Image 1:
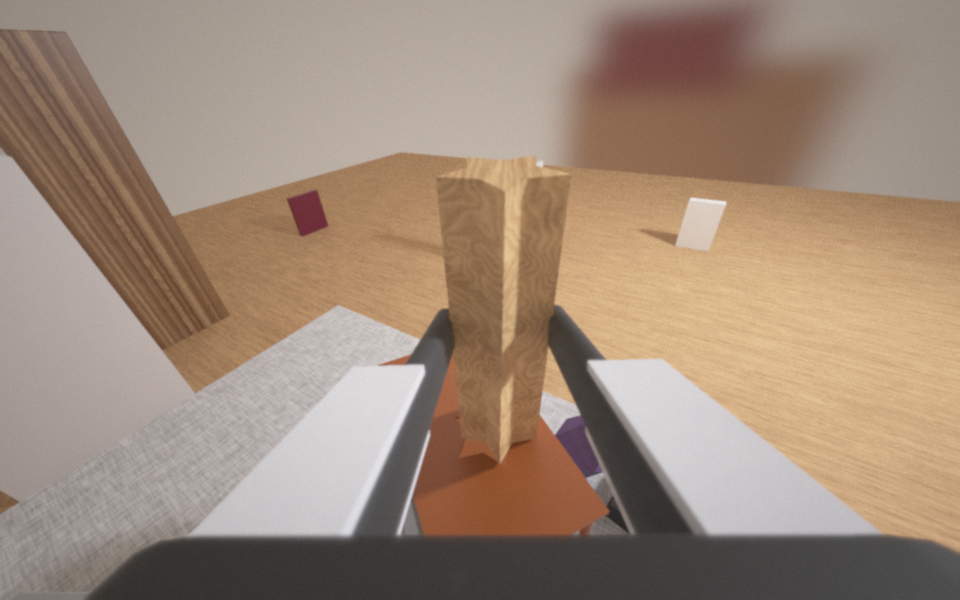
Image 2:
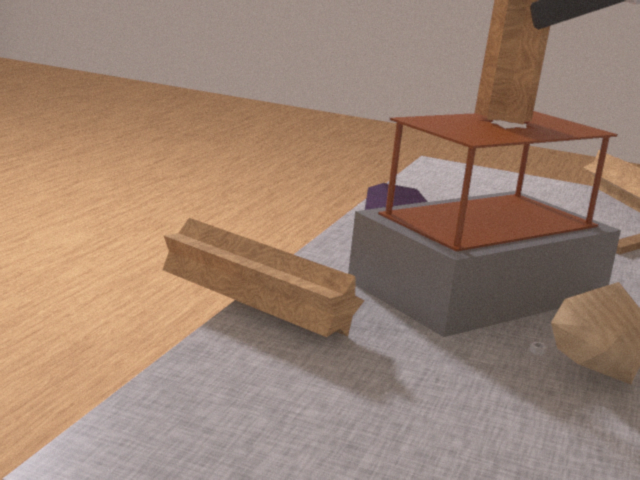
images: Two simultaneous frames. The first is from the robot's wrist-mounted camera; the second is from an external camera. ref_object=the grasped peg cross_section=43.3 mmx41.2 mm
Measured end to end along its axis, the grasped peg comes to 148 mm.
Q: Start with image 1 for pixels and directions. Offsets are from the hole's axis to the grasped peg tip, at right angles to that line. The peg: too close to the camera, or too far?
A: Too far

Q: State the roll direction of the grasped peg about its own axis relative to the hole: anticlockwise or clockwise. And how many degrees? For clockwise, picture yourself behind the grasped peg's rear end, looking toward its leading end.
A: Clockwise, 25°

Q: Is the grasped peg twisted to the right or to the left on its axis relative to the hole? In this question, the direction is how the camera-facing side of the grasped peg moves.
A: Left

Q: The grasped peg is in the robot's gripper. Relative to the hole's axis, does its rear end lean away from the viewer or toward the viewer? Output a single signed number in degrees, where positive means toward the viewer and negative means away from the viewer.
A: +2

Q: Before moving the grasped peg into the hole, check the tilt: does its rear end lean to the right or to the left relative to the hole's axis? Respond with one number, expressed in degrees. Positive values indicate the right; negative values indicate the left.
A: +1

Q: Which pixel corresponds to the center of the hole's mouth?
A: x=487, y=432

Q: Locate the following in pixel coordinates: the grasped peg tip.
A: x=498, y=427

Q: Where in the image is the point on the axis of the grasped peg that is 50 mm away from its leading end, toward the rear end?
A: x=499, y=369

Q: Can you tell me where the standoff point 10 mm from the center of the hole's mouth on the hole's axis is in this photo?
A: x=487, y=422

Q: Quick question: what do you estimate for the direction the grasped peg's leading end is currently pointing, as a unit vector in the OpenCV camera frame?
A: [0.02, 0.81, 0.59]

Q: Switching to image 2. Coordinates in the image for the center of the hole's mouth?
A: x=509, y=123

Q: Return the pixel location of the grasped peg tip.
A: x=503, y=118

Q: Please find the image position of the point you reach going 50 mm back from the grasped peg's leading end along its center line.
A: x=516, y=50

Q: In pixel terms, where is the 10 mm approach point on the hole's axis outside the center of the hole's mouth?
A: x=511, y=109

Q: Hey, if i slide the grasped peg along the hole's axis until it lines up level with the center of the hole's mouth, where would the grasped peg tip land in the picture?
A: x=503, y=120

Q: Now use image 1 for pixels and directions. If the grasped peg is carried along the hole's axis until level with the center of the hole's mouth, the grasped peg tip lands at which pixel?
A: x=498, y=429
